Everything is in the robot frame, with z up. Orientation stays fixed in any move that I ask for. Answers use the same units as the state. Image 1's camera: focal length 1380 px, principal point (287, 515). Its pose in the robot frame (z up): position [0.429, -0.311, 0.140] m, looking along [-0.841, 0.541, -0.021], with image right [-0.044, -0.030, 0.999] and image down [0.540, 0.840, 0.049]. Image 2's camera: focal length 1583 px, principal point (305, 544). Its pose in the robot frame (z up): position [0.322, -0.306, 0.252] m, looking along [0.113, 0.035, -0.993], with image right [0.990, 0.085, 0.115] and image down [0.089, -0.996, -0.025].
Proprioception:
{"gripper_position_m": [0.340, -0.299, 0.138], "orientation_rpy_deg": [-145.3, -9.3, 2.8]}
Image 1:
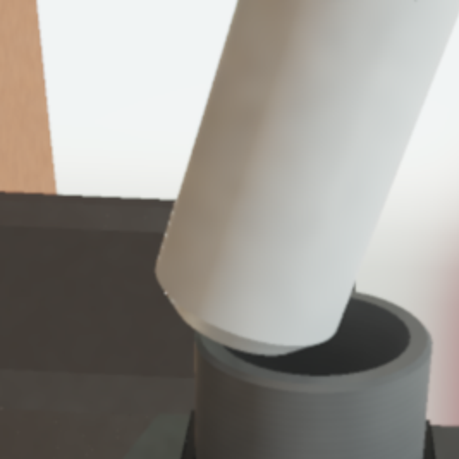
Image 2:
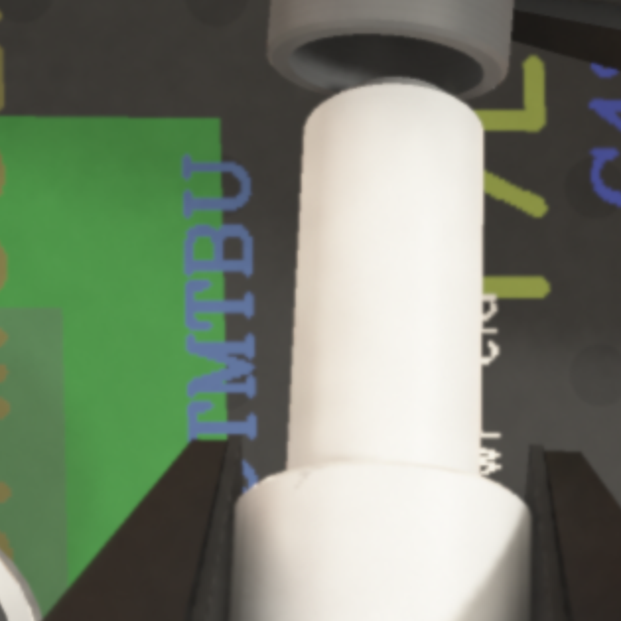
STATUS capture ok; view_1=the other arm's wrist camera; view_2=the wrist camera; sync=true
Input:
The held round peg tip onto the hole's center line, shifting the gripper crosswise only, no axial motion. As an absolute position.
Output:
[0.338, -0.299, 0.143]
